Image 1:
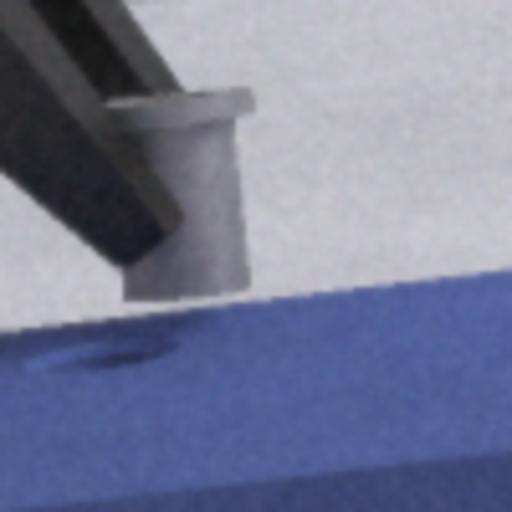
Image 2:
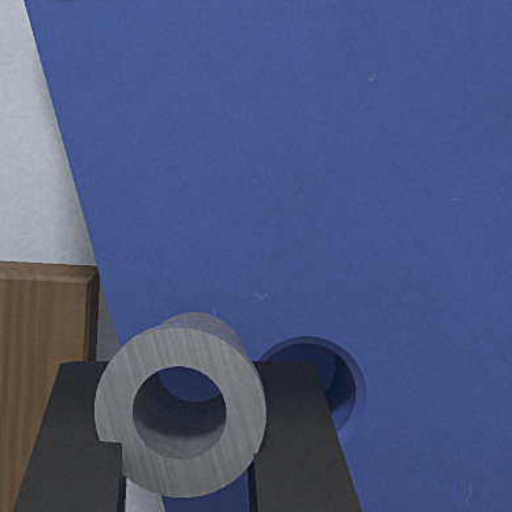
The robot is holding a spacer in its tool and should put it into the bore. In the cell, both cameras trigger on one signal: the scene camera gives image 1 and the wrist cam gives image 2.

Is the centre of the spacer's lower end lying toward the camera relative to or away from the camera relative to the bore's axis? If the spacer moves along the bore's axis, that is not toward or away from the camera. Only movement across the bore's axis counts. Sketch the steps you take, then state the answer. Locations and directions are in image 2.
Image 2: tip at [194, 363], bore at [306, 396]
Image 1: tip at [187, 294], bore at [103, 355]
Let g be the gap along the axis, d the offset away from image 2's camera, and s the offset to the right in image 2
s ≈ -10.6 mm
In image 2 it looks -7.8 mm out along the axis: 0.31 g + 0.94 d + 0.17 s = -7.8
In image 1 it looks 4.3 mm out along the axis: 0.98 g + 0.01 d - 0.17 s = 4.3
Solving: g = 2.6 mm, d = -7.2 mm
=> toward
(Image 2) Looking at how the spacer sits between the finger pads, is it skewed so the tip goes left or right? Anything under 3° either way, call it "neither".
right
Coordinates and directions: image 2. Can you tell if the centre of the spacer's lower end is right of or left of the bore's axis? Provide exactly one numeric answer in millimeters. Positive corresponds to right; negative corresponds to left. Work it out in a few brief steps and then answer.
Tip at [194, 363], bore at [306, 396]
Gap along the axis ≈ 2.5 mm
Pushed straight in, it lands at [194, 358]
Its miss has a component of 97.4 px left
Scale that way ≈ 9.19 px/mm
Offset = 97.4 / 9.19 = 10.6 mm
=> -10.6
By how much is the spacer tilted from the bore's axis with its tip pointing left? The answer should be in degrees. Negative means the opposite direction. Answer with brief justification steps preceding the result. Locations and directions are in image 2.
Tip at [194, 363]
10 mm back along its center line: [186, 390]
If it were straight, that would be at [195, 390]
The difference has a component of 8.9 px left
At about 10.6 px/mm, that's 8.9 / 10.6 = 0.8 mm
Its back end leans asin(0.8 / 10) = 5° that way, so its tip points right
=> -5
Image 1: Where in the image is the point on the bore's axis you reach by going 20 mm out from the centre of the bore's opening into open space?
[72, 123]
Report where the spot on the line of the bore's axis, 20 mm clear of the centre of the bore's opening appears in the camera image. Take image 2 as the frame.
[338, 463]
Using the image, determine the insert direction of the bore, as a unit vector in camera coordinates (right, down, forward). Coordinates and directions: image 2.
[0.00, -0.05, 1.00]
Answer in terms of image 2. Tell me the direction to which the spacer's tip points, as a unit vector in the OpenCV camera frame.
[0.09, -0.05, 0.99]
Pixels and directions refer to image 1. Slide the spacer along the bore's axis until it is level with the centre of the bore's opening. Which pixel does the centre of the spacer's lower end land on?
[191, 322]
